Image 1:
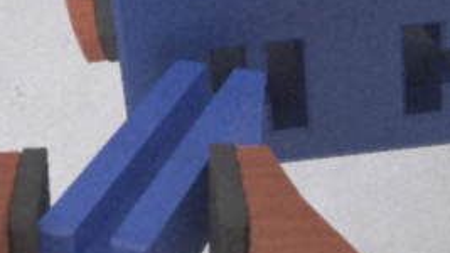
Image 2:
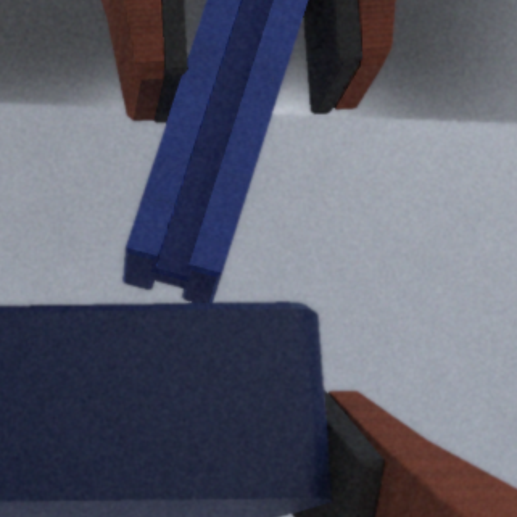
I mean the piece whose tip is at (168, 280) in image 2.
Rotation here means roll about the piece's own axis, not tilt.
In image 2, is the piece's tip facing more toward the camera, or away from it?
toward

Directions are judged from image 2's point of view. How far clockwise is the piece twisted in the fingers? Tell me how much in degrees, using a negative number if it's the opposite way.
-2
